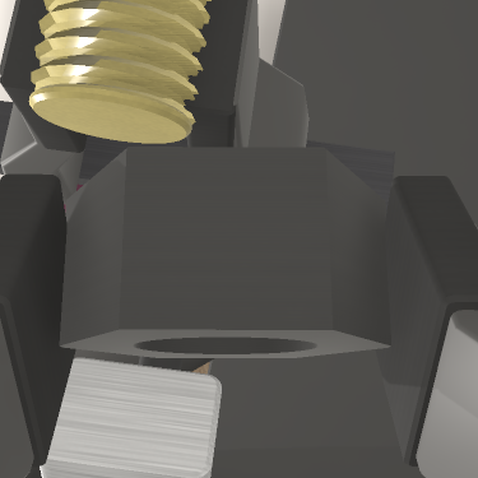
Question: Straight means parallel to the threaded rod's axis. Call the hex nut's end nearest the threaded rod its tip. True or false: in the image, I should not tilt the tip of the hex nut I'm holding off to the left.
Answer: True
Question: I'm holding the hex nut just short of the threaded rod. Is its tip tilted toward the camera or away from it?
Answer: Away from the camera.
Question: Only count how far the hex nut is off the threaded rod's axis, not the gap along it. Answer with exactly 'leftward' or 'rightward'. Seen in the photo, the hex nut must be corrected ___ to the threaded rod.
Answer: leftward
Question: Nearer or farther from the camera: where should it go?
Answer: farther
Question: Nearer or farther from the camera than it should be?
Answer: nearer
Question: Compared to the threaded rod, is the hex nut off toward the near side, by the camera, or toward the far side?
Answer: Toward the near side, 4 mm.
